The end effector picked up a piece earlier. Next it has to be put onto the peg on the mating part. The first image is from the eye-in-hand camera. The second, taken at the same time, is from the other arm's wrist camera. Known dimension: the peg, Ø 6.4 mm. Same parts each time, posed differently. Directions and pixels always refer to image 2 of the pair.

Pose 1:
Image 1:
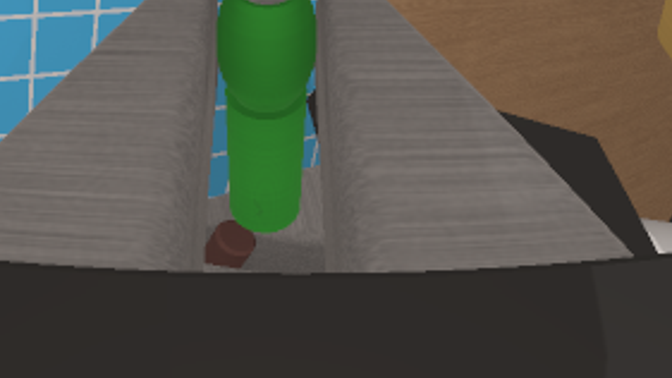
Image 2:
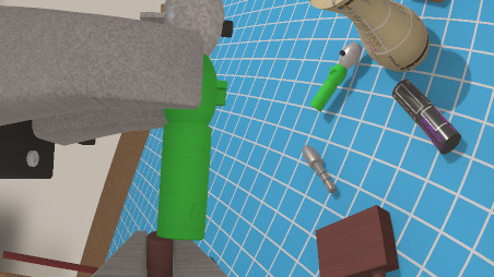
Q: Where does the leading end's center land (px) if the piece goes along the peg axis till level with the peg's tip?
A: [180, 245]

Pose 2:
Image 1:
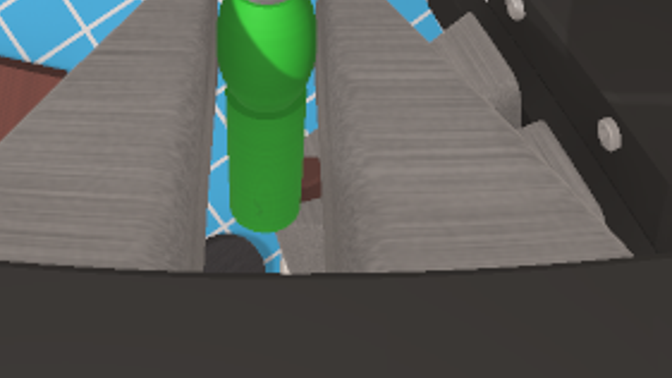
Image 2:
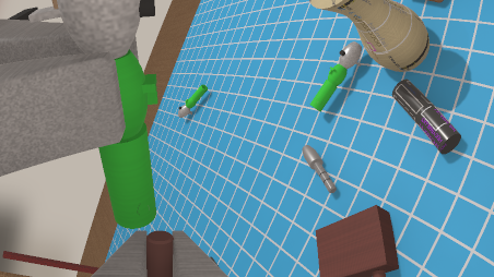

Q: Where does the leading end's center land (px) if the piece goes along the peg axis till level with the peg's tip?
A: [135, 222]

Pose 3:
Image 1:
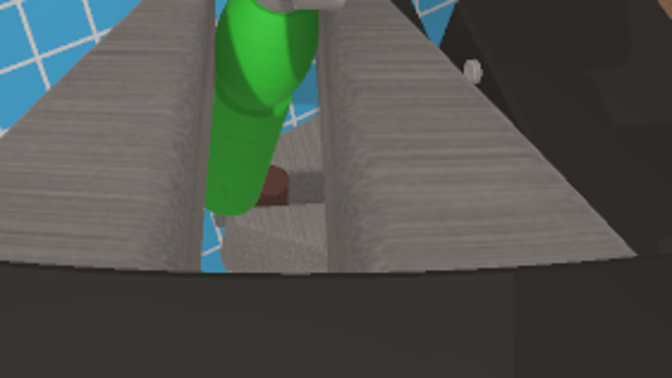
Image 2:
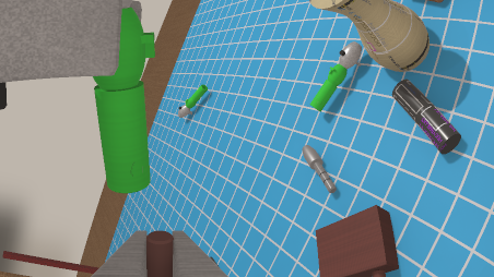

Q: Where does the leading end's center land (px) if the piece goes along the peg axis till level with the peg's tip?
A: [130, 220]

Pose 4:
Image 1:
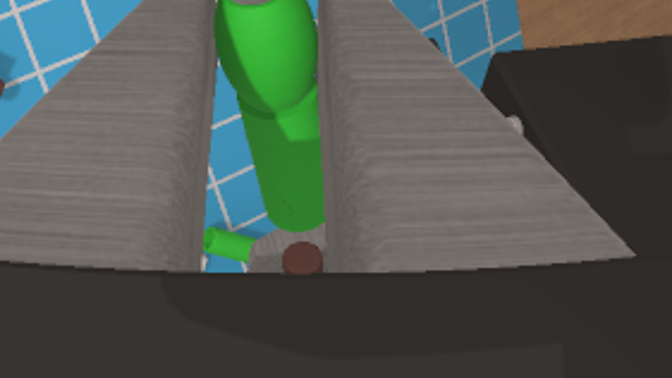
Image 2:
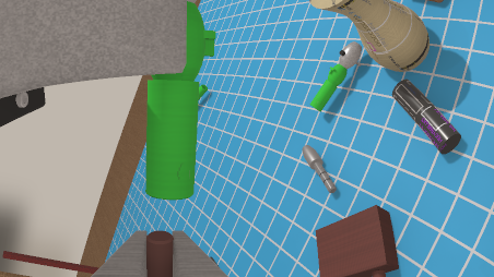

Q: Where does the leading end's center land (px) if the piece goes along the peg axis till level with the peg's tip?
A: [168, 236]

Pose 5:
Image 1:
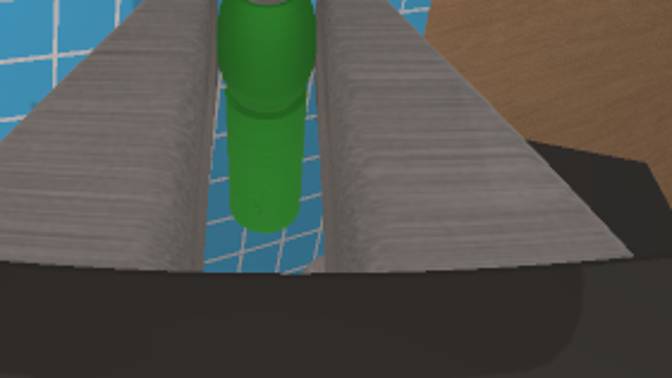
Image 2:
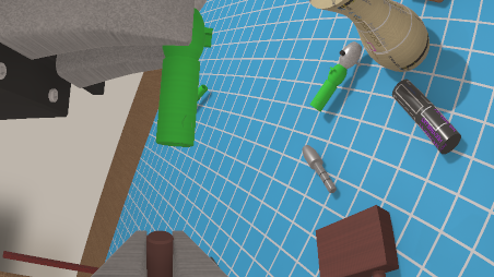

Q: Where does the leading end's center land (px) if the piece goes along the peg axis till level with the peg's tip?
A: [173, 197]
